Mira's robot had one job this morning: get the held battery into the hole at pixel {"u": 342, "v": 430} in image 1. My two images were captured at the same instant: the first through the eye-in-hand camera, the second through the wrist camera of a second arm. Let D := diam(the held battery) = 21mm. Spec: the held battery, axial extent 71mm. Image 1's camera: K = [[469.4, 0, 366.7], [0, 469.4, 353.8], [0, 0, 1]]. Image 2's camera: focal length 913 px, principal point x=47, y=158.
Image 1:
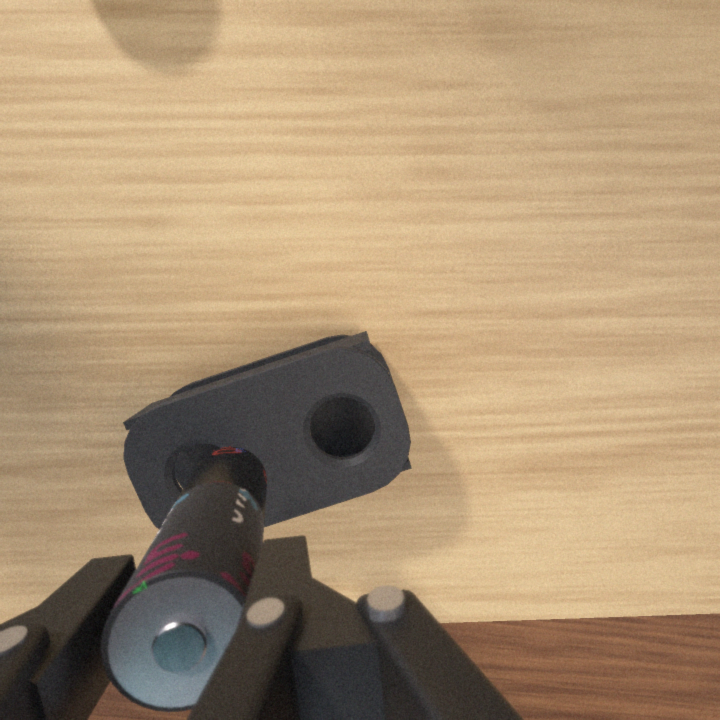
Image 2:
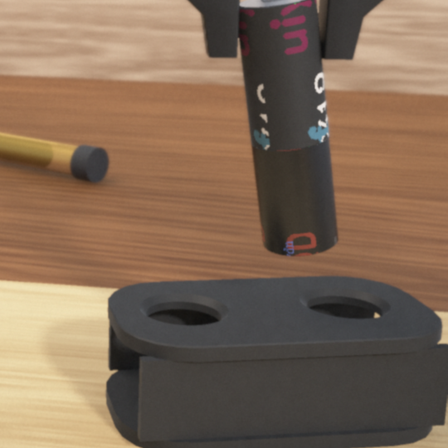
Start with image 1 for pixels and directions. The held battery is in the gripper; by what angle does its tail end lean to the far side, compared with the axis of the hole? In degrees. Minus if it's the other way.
-10
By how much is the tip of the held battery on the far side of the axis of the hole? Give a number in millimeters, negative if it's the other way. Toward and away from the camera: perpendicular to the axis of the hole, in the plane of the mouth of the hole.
18.1
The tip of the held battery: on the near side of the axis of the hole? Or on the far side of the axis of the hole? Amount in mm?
far side, 18.1 mm
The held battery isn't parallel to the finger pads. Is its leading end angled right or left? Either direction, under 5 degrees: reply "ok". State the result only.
left
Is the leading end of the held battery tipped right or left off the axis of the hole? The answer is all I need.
left
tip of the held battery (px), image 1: x=229, y=482
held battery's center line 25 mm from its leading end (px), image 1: x=219, y=516
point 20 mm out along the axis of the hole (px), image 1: x=340, y=454
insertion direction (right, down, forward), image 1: [-0.03, -0.18, 0.98]
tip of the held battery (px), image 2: x=300, y=241
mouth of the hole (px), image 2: x=183, y=308
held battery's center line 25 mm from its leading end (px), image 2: x=291, y=159
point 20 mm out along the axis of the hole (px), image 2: x=186, y=242
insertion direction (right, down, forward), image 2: [-0.01, 0.98, 0.20]
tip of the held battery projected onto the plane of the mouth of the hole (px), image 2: x=296, y=307
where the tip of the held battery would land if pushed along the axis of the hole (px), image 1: x=245, y=455
